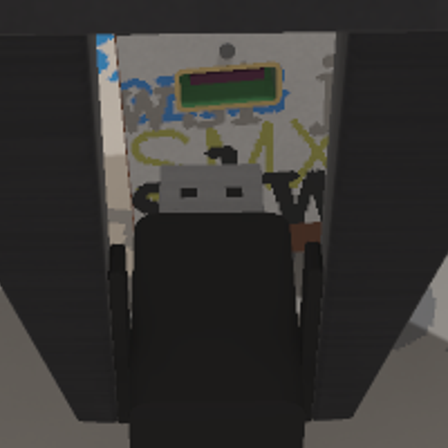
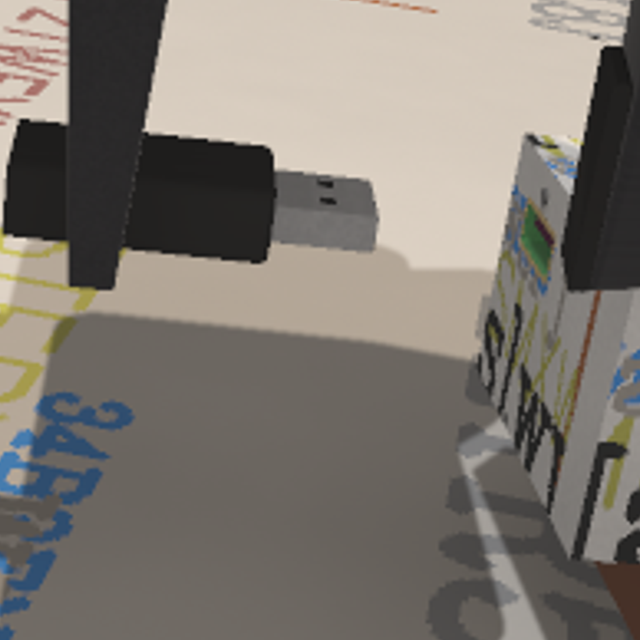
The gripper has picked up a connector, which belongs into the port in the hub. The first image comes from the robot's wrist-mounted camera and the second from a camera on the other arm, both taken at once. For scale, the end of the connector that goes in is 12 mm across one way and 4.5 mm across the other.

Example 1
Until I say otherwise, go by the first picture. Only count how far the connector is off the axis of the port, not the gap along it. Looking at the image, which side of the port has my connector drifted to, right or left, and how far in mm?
Left, 4 mm

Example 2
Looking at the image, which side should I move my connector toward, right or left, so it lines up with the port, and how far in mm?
Right, 4 mm

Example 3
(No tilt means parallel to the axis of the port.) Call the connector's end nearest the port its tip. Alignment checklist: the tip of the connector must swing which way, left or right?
left

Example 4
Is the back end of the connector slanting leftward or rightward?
It slants leftward.

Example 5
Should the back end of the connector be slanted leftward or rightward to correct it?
It should be slanted rightward.
